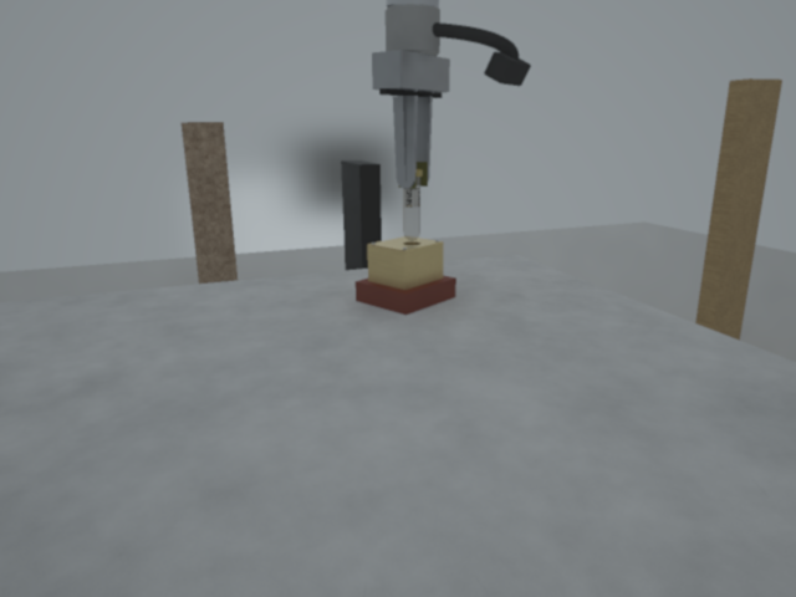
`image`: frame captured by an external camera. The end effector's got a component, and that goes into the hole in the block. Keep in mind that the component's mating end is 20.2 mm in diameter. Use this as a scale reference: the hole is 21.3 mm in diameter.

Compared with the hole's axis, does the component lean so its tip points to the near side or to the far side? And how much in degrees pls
0°
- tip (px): [411, 240]
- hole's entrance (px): [411, 243]
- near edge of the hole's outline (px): [411, 245]
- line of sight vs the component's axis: 79°
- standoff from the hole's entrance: 3.7 mm
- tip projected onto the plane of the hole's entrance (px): [411, 243]
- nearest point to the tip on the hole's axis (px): [411, 240]
